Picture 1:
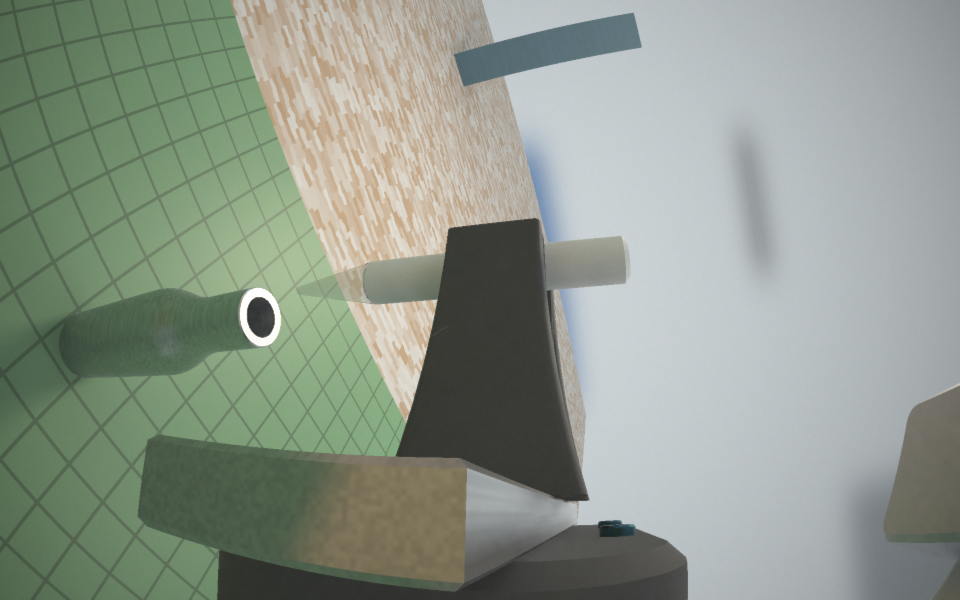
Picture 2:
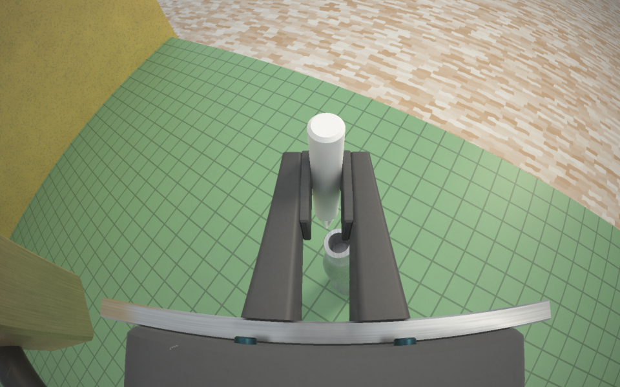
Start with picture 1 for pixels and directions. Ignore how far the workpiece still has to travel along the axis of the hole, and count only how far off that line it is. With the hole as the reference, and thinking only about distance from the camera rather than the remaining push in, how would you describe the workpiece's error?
Closer to the camera than the target
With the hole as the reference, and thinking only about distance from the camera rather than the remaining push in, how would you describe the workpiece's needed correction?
Further from the camera
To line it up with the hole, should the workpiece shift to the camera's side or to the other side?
the other side
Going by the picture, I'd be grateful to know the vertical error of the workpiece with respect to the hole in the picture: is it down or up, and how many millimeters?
Up, 5 mm
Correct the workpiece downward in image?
Yes
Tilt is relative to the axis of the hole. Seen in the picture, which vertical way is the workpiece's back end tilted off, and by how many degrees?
Down, 3°
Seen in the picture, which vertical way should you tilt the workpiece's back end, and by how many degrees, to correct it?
Up, 3°
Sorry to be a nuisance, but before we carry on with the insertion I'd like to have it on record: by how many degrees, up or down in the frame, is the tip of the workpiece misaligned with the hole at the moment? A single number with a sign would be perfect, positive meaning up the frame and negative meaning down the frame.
+3°
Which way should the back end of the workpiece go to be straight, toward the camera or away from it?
Toward the camera, by 6°.
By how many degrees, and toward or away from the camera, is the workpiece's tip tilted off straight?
6 degrees, toward the camera.
